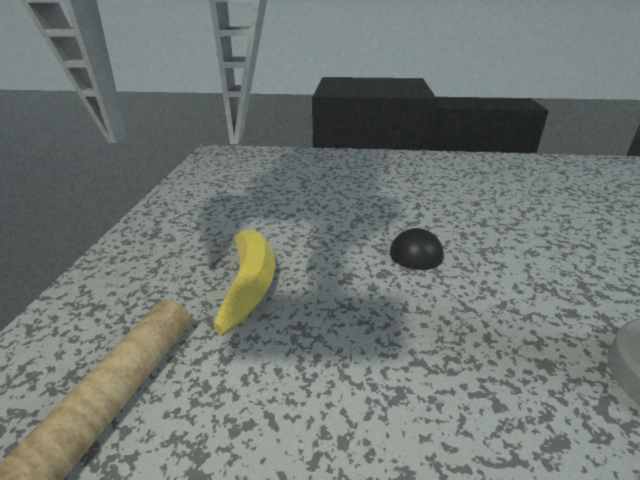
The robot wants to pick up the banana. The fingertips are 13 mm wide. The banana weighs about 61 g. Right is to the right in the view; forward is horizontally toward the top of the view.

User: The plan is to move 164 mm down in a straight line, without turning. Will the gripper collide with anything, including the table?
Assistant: Yes
